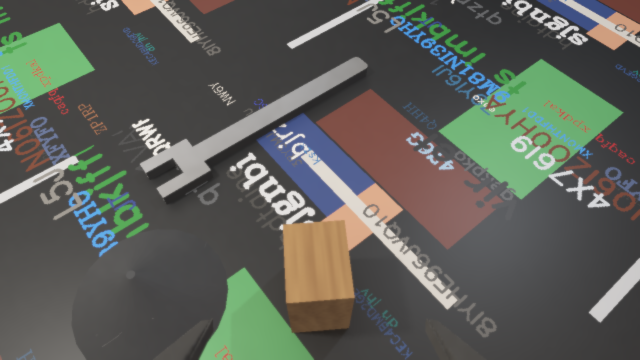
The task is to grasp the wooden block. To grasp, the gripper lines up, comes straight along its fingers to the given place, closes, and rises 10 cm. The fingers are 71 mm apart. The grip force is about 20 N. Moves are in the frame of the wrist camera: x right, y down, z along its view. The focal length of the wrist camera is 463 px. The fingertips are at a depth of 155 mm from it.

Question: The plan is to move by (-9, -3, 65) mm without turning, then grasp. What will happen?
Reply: It's held firmly, and lifts cleanly.

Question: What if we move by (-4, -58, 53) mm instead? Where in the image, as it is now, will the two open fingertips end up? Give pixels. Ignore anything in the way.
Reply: (231, 159) and (389, 159)

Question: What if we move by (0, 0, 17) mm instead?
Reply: (222, 311) and (414, 310)

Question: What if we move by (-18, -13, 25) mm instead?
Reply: (182, 270) and (365, 270)
